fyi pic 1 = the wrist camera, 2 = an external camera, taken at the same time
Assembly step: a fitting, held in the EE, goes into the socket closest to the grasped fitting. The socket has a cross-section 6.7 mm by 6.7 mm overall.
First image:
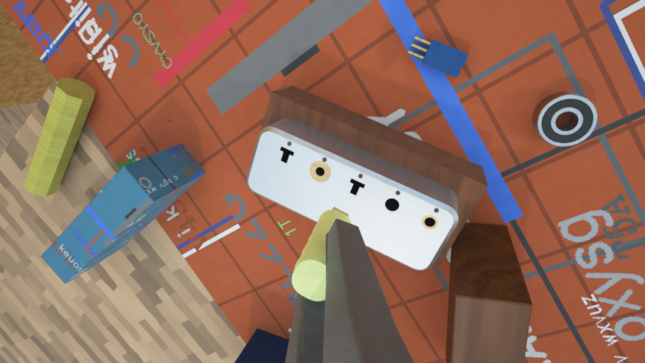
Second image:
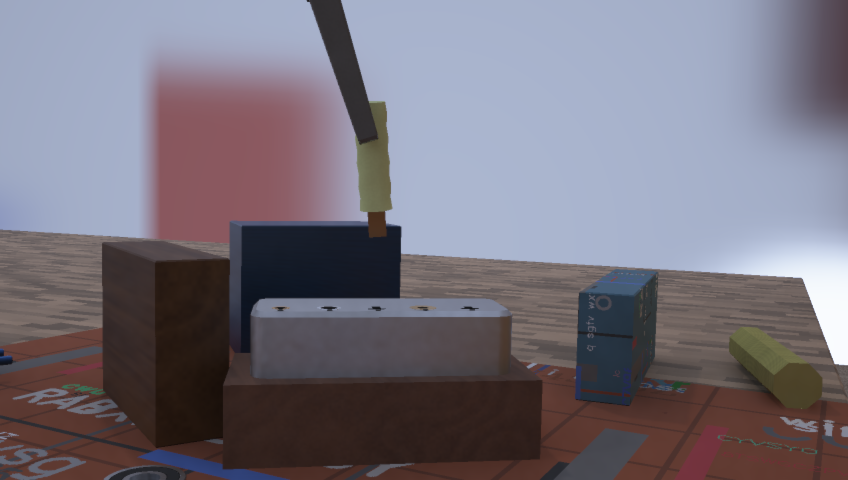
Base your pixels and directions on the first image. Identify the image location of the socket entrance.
(355, 187)

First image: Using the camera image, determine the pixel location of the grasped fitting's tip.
(337, 217)

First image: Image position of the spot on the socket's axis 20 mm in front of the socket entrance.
(344, 205)

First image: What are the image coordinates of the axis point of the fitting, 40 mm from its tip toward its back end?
(319, 265)

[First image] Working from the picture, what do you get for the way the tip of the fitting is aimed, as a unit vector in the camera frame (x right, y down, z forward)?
[0.16, -0.24, 0.96]

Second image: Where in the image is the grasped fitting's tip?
(377, 235)

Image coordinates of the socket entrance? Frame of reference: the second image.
(376, 307)

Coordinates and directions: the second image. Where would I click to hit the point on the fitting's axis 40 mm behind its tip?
(371, 126)

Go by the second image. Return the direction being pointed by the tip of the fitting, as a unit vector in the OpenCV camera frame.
[0.05, 0.97, 0.23]

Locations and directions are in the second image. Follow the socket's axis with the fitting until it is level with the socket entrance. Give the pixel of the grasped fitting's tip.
(376, 306)

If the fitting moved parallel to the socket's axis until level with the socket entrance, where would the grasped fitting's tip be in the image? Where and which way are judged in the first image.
(353, 191)

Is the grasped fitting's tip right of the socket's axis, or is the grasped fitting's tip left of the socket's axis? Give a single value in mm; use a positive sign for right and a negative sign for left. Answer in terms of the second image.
0.0

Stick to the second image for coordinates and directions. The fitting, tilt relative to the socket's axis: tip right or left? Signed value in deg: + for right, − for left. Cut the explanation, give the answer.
+4

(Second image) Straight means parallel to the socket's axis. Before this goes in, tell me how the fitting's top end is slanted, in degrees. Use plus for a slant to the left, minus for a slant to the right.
+4°

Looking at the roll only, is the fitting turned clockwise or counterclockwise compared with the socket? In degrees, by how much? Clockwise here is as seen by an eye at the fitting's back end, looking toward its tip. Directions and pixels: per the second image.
Clockwise, 5°

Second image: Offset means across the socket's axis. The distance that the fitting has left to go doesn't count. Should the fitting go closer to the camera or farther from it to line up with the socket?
Closer

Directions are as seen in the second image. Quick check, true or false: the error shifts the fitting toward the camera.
False

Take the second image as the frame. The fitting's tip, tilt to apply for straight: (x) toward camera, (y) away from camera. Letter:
x

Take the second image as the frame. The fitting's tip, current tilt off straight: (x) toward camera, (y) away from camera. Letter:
y

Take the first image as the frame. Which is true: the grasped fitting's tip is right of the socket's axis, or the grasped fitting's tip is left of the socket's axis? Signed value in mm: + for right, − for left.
-0.9
